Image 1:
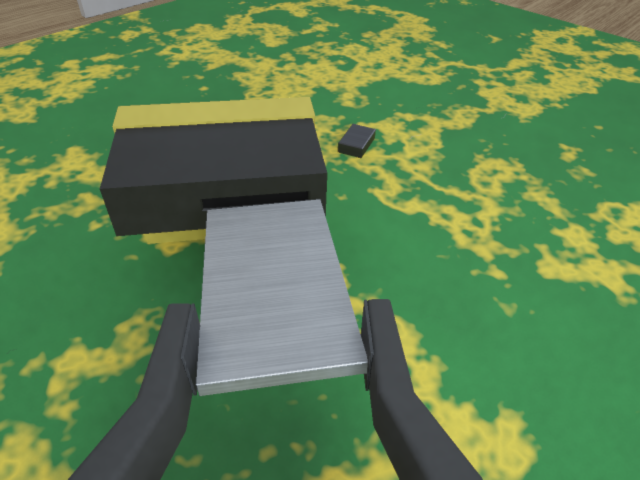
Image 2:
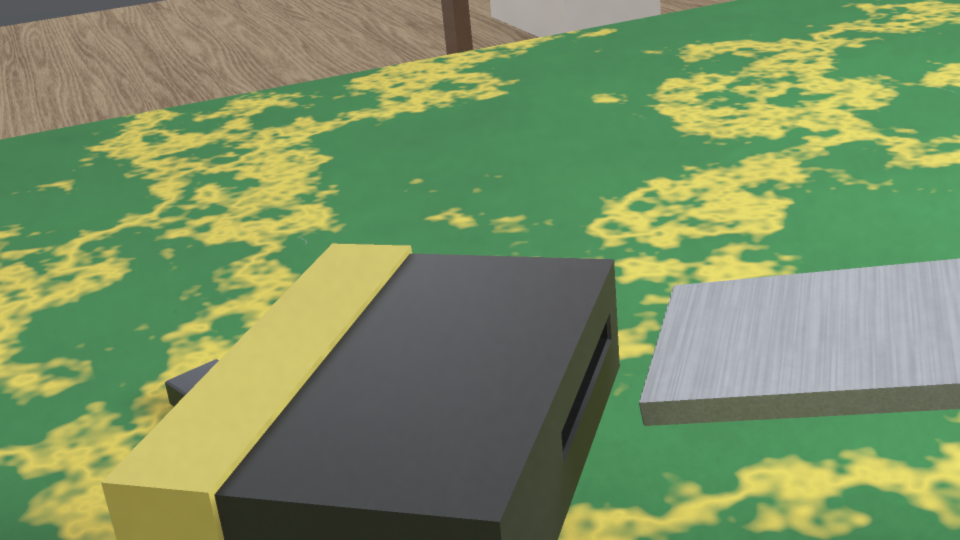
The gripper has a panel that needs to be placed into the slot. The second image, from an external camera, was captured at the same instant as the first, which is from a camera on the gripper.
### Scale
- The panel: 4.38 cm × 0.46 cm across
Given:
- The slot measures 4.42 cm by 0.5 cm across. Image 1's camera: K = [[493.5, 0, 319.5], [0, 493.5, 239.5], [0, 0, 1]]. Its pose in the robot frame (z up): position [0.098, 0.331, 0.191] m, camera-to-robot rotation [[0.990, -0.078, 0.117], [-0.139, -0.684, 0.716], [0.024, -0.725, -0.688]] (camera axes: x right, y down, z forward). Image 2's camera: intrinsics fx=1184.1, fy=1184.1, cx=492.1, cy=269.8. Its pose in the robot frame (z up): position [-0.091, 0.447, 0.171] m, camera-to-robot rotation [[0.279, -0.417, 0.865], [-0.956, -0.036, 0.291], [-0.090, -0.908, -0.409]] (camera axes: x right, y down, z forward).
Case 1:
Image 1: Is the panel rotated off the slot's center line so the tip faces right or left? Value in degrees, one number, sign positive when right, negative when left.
0

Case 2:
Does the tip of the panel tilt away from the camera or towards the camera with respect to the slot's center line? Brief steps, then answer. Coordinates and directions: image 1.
If it were straight, the panel would be seen about 40° from end-on
It's seen about 32° from end-on
Its back end leans 40 - 32 = 8° towards the camera, so its tip points away from the camera
Answer: Away

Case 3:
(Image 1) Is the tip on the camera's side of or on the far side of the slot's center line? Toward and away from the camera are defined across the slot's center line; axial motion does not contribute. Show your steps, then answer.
Image 1: tip at (265, 209), slot at (256, 201)
Image 2: tip at (659, 350), slot at (588, 382)
Let g be the gap along the axis, d the offset away from image 1's camera, and s the offset to the right in image 1
s ≈ 3.1 mm
In image 1 it looks 3.6 mm out along the axis: 0.63 g + 0.78 d - 0.01 s = 3.6
In image 2 it looks 12.7 mm out along the axis: 0.98 g + 0.1 d + 0.17 s = 12.7
Solving: g = 13.0 mm, d = -5.9 mm
Answer: Camera's side

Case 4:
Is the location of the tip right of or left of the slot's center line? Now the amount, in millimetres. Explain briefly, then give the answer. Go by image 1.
Tip at (265, 209), slot at (256, 201)
Gap along the axis ≈ 13.0 mm
Pushed straight in, it lands at (262, 189)
Its miss has a component of 7.6 px right
Scale that way ≈ 2.43 px/mm
Offset = 7.6 / 2.43 = 3.1 mm
Answer: 3.1 mm right

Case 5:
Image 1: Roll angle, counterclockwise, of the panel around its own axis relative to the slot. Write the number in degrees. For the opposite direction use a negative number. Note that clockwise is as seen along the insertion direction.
1
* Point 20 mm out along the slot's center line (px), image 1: (259, 233)
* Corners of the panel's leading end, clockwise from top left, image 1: (207, 209), (320, 199), (320, 209), (209, 219)
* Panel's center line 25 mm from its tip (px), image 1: (269, 246)
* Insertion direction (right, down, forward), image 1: [-0.15, -0.68, 0.71]
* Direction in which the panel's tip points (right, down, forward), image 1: [-0.15, -0.57, 0.81]
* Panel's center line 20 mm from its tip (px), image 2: (769, 341)
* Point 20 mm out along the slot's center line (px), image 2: (696, 388)
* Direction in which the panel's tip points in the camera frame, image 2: [-0.94, 0.10, 0.34]
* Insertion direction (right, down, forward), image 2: [-0.96, -0.03, 0.28]
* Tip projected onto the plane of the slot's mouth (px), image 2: (590, 346)

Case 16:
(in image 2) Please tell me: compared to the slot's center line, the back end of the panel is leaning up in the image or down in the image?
Up

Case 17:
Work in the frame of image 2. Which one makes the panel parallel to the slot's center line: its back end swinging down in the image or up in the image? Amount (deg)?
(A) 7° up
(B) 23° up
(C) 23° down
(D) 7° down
D
